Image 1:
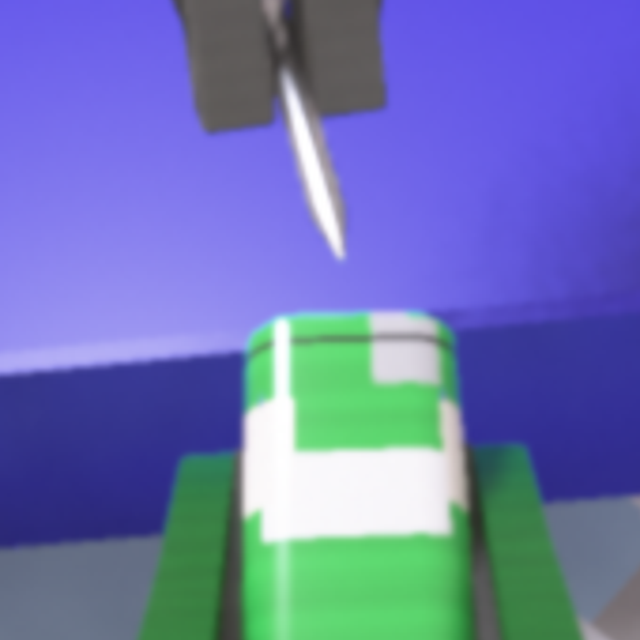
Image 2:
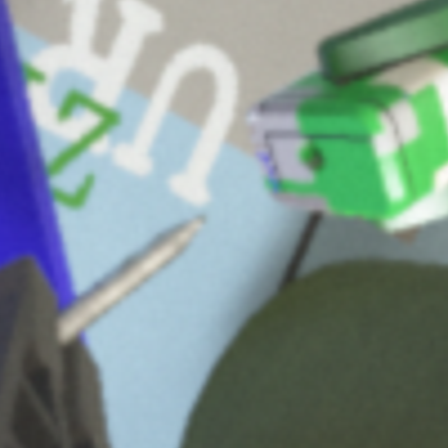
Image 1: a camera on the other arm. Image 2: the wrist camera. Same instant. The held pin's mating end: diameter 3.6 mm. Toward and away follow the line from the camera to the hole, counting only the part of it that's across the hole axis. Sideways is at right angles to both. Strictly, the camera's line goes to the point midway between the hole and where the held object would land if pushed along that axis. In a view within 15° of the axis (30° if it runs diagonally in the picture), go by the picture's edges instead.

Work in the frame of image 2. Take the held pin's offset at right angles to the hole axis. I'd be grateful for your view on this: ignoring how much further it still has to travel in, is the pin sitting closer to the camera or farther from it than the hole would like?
farther

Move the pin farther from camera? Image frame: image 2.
No

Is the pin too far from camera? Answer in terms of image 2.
Yes

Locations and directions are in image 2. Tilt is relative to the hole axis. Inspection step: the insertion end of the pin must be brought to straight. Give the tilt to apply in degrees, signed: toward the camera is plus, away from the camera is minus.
-13°

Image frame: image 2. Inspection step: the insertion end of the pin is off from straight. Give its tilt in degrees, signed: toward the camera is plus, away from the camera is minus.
13°

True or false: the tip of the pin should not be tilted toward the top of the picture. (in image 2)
True

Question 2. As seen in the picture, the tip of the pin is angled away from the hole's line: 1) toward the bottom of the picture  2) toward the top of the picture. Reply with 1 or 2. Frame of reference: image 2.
2
